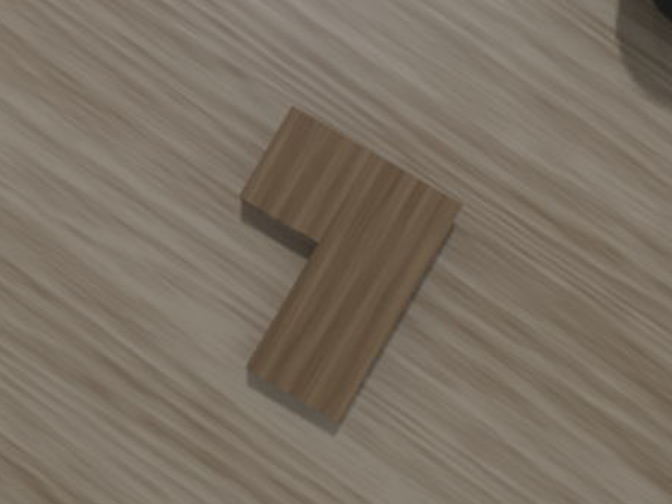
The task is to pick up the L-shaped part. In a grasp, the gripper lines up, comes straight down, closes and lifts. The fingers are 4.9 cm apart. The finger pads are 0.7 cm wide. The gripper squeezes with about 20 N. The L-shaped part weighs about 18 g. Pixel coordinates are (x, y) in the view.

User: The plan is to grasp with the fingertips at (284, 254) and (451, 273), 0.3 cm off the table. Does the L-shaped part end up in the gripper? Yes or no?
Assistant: Yes
